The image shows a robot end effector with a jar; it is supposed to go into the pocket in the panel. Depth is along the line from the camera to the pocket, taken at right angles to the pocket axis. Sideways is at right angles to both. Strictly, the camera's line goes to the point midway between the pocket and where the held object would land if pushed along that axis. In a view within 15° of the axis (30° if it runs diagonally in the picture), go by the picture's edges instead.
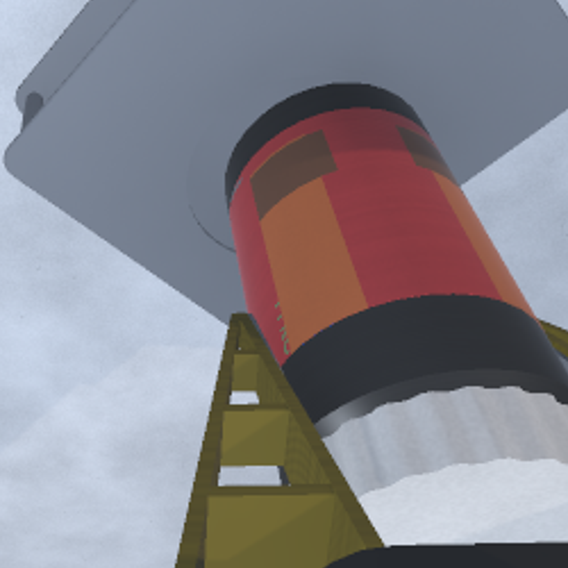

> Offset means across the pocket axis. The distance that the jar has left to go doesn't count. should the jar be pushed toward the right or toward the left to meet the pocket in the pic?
toward the left
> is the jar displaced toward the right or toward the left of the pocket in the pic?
toward the right
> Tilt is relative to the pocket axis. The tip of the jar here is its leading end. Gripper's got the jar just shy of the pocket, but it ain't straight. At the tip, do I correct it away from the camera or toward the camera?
Away
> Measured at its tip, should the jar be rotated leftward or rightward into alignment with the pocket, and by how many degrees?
Leftward, 1.8°
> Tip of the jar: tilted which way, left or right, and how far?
1.8° to the right
